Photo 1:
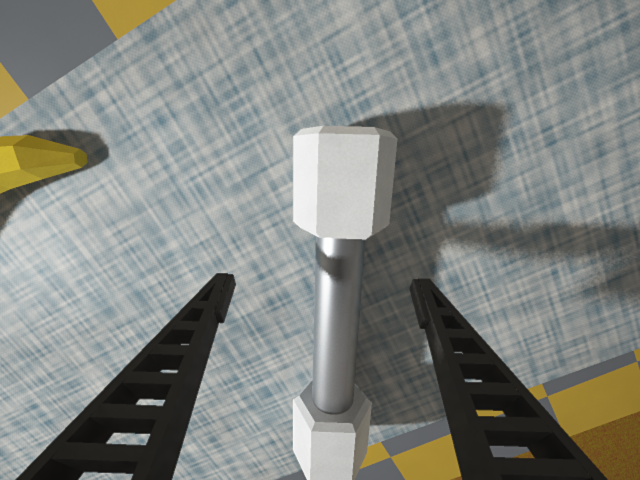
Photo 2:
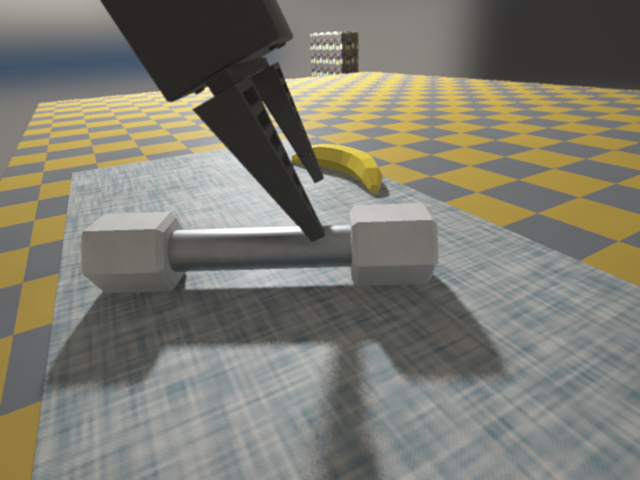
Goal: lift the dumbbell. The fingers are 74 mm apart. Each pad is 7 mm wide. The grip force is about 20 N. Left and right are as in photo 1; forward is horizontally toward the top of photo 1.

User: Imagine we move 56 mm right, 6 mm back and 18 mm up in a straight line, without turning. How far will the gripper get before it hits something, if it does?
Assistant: All the way
